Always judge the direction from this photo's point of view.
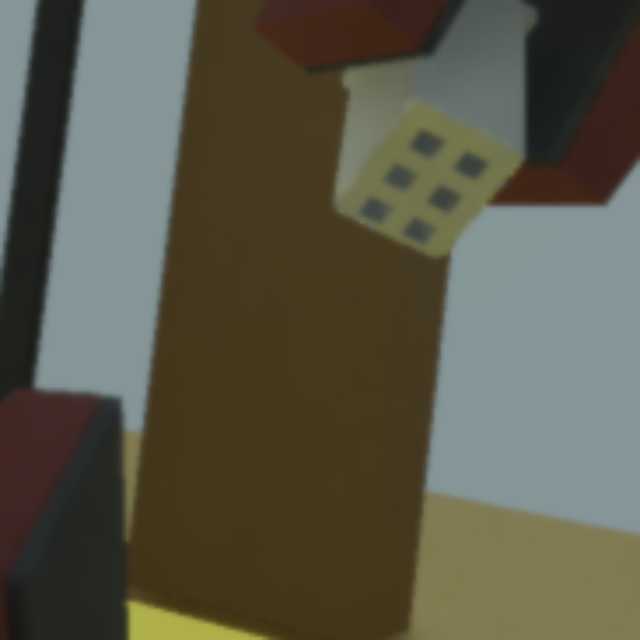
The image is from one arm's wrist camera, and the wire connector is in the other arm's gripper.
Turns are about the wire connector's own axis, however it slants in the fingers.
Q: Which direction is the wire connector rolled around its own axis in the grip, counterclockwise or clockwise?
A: Counterclockwise
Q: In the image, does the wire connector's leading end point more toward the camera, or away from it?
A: Toward
